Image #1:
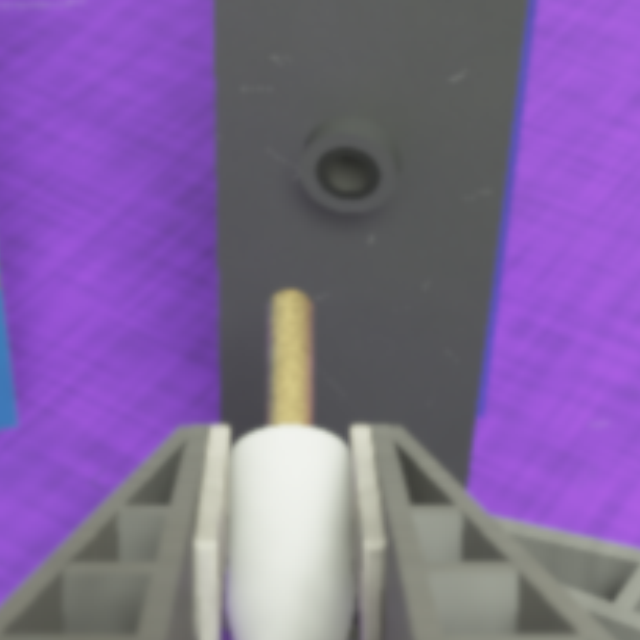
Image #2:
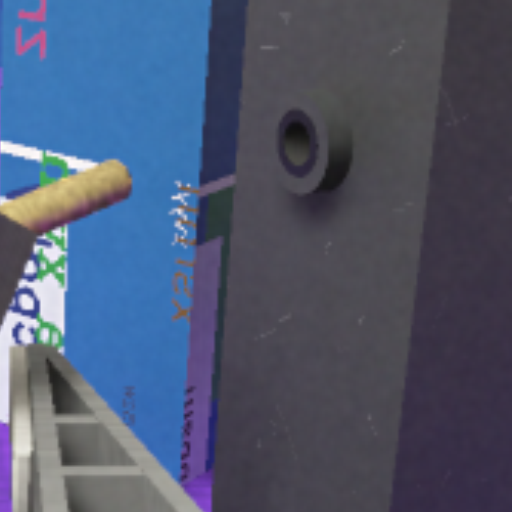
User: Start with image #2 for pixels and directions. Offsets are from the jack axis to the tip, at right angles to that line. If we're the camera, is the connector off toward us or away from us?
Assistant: away from us

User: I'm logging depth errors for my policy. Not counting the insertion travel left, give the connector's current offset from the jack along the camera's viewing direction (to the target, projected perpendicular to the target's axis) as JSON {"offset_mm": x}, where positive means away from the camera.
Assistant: {"offset_mm": 3.6}

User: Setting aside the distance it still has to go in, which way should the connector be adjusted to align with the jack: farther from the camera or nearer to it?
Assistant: Nearer

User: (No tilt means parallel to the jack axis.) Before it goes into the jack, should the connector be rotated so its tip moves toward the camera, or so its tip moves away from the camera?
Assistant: It should be rotated so its tip moves toward the camera.

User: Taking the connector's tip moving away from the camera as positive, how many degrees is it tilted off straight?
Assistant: 6°

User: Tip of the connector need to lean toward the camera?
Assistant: Yes

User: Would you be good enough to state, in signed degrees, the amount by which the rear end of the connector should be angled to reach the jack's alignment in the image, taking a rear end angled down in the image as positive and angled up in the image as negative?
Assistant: -13°

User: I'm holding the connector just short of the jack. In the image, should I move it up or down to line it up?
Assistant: up
